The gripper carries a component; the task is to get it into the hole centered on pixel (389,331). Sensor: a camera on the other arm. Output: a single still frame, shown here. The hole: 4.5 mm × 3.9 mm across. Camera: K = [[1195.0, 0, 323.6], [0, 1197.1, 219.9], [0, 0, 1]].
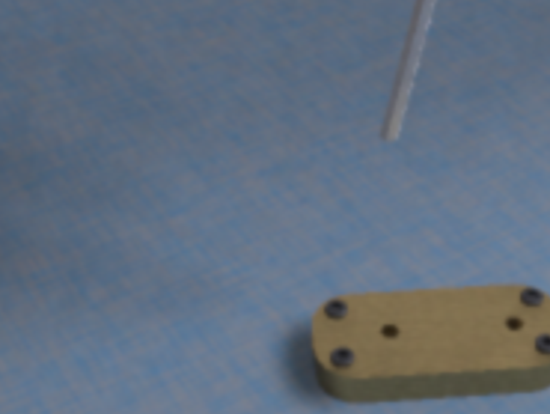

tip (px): (388, 137)
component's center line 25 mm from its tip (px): (417, 29)
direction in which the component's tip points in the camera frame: [-0.20, 0.80, 0.57]
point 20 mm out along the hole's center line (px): (392, 259)
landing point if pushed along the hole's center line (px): (384, 266)
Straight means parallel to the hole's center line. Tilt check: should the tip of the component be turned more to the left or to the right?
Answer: right
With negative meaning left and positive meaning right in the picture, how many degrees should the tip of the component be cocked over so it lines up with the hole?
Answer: 11.7°
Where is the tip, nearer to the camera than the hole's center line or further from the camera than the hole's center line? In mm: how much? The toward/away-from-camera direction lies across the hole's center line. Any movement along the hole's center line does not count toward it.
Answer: further, 20.8 mm
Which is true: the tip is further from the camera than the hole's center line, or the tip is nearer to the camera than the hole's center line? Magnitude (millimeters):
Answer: further, 20.8 mm
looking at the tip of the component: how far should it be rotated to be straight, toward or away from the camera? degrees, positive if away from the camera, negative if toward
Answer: +4.0°
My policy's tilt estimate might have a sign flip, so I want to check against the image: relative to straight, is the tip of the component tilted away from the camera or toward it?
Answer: The tip is tilted toward the camera.
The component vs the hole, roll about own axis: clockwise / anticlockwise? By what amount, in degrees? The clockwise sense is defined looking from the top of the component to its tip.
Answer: Hard to tell from this view: probably between 8.0 degrees clockwise and 46.0 degrees anticlockwise. A closer look or another angle would help.
